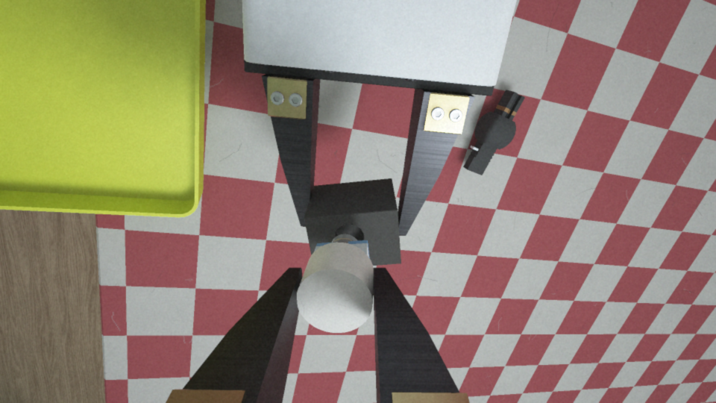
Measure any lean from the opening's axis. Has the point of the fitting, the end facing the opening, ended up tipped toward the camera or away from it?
Away from it
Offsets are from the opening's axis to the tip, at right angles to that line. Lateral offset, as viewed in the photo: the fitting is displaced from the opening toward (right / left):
Left
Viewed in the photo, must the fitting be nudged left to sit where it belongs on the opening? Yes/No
No
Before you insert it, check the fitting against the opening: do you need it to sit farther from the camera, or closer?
Closer
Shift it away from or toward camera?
Toward
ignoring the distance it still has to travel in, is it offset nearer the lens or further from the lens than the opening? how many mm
further from the lens, 1.5 mm
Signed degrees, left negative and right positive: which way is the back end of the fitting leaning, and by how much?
-3°
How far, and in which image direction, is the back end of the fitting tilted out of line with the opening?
3° to the left
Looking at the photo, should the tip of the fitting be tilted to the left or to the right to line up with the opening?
To the left.
